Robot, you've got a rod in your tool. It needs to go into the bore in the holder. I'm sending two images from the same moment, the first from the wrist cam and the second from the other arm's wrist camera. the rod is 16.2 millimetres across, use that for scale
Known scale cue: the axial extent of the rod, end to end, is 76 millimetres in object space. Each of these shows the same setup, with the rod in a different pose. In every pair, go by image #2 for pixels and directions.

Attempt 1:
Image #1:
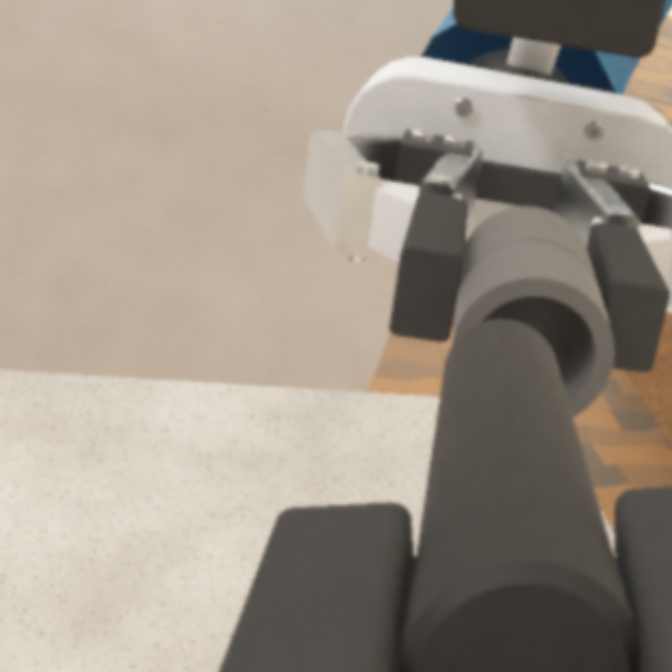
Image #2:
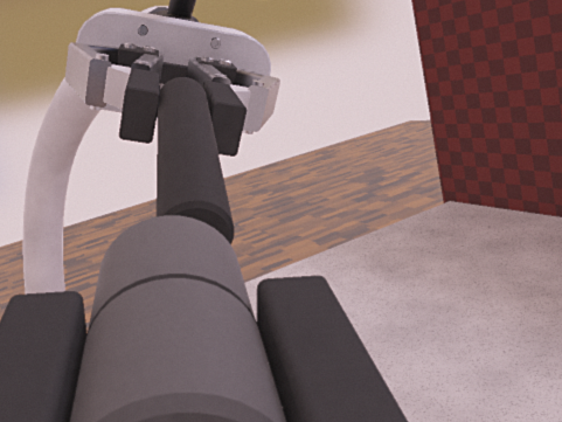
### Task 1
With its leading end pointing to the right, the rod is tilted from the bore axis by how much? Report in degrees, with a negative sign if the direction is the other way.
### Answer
-2
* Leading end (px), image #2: (195, 237)
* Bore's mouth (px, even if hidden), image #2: (170, 280)
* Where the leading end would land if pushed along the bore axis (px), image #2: (200, 269)

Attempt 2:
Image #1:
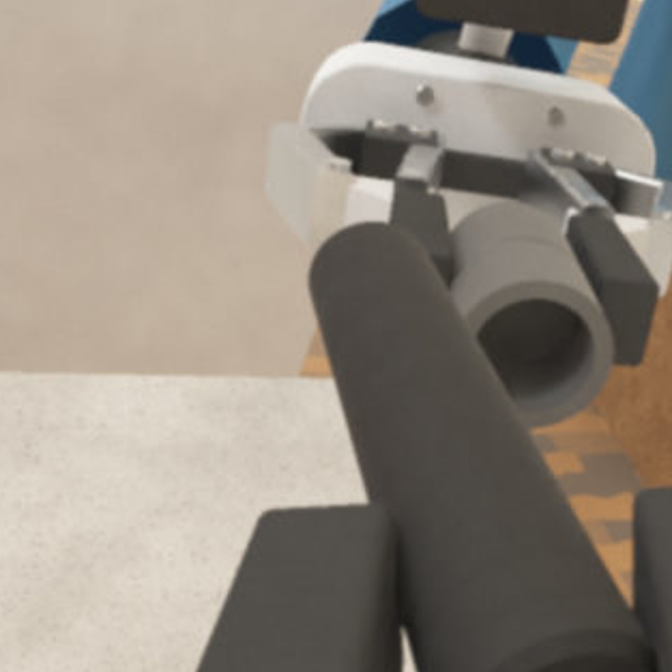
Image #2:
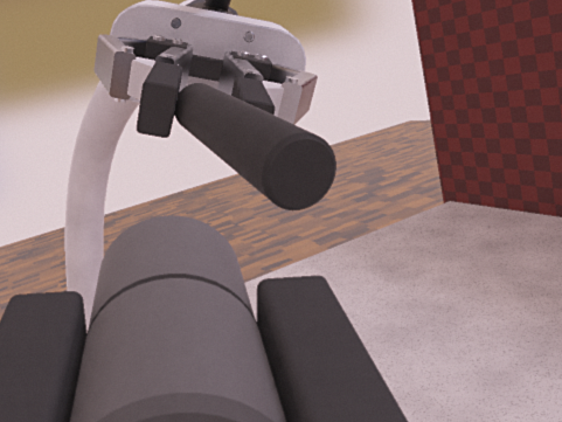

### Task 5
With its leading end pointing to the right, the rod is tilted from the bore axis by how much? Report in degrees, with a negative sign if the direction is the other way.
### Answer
12
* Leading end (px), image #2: (302, 173)
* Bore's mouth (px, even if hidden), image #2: (170, 280)
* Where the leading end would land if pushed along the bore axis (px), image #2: (320, 196)

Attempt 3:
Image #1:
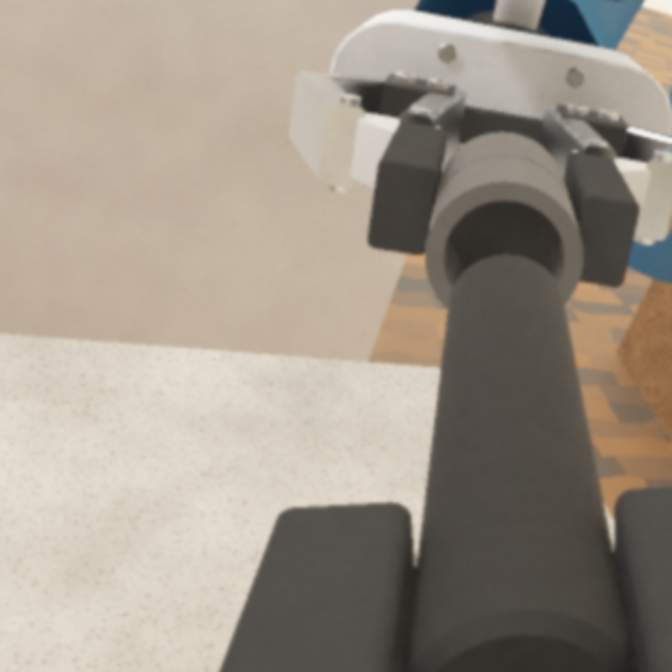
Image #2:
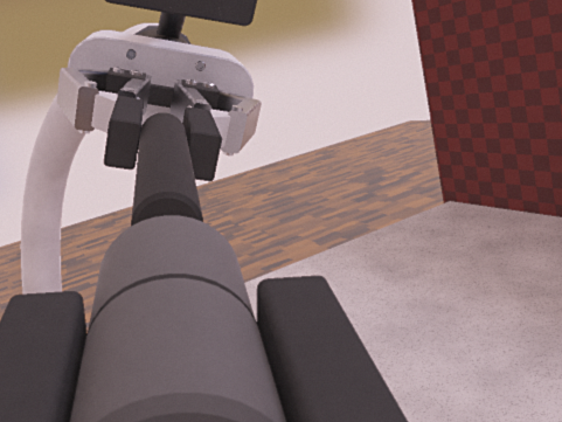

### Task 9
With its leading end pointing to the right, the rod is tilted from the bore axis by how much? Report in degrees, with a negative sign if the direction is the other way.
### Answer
0
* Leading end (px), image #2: (167, 227)
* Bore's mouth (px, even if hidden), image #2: (170, 280)
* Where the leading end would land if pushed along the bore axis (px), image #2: (170, 280)

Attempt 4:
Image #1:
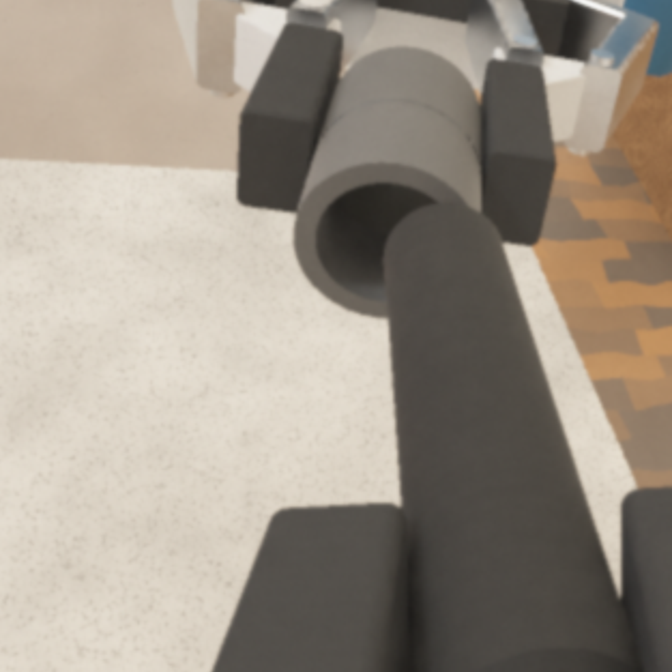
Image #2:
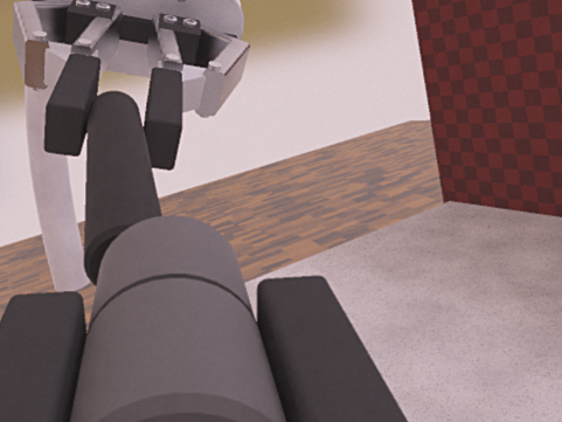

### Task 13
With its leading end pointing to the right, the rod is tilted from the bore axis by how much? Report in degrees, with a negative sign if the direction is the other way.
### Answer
6
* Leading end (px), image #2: (127, 264)
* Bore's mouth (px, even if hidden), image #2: (170, 280)
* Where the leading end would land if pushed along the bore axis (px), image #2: (127, 274)
